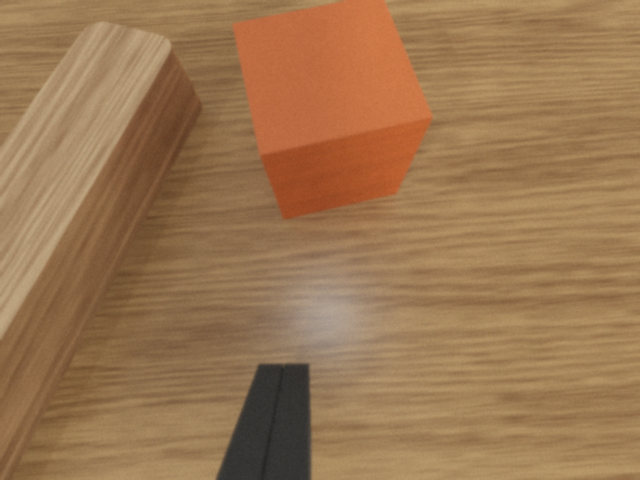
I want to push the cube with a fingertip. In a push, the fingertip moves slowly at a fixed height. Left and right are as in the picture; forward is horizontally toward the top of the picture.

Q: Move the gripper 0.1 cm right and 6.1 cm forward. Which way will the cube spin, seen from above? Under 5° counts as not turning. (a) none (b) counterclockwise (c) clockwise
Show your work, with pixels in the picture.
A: The push goes from [285, 395] to [296, 163].
In the picture, it goes mostly up.
The center of mass is at [326, 121]. Projected to the push's height, it's at [326, 137].
The push's line passes left of the center of mass.
Pushing up, left of the center of mass, turns it clockwise.
Answer: c

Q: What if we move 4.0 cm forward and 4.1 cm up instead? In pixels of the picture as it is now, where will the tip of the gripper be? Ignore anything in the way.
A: [259, 145]
